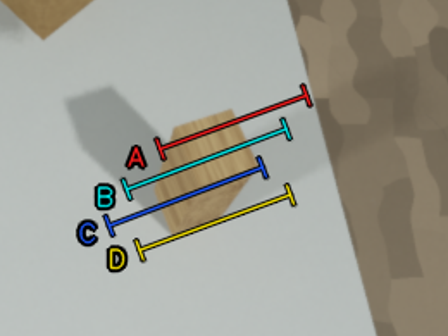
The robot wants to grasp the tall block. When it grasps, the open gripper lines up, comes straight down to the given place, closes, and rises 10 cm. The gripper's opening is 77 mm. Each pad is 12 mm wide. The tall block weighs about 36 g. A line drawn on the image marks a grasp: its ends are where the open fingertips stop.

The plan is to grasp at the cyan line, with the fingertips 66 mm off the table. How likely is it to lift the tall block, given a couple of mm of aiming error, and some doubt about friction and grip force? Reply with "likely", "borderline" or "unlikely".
likely
